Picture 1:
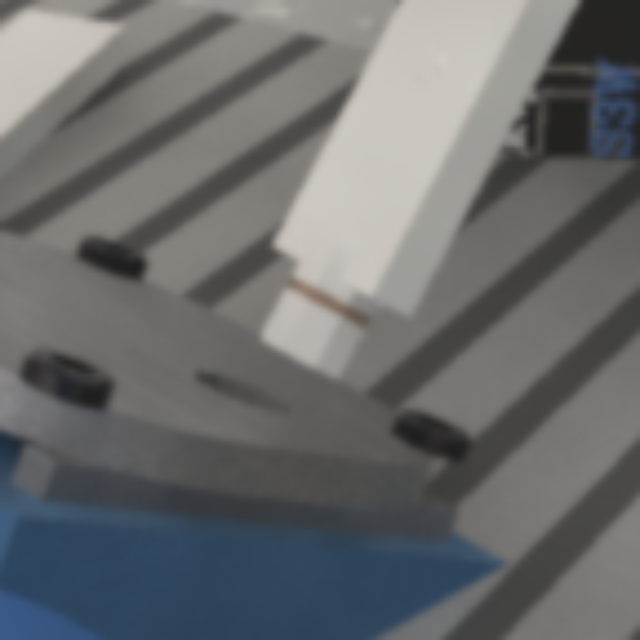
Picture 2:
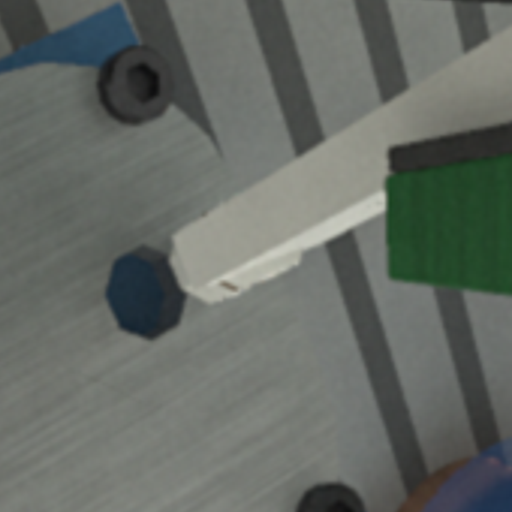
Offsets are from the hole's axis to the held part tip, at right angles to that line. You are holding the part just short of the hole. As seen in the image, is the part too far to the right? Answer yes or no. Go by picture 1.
Yes
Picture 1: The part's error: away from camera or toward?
Toward the camera.
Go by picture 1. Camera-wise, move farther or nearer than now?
Farther
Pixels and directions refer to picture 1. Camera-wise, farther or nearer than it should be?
Nearer
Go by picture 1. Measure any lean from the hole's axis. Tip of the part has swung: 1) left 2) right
1
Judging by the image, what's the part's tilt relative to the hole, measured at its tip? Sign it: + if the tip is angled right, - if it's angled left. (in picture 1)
-6°
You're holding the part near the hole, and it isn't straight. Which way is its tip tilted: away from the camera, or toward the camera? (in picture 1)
toward
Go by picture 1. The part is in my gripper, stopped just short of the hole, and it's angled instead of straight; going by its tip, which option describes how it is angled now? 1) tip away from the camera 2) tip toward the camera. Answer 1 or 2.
2
